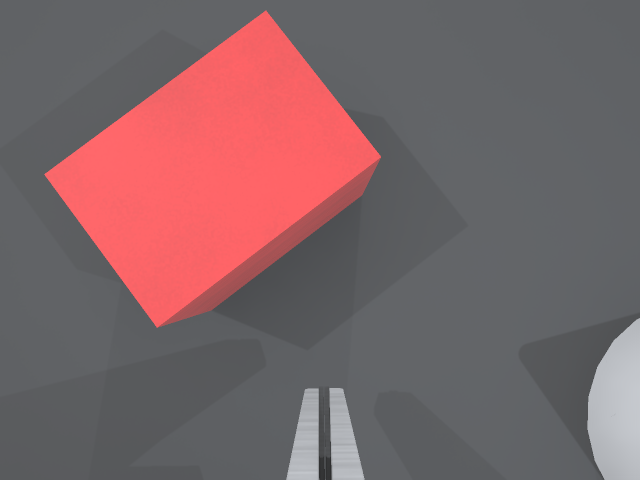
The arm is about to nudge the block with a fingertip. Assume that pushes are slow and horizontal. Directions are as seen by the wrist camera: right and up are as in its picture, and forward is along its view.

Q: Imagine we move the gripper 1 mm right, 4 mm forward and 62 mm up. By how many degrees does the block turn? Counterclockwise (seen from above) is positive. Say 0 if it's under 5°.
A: 21
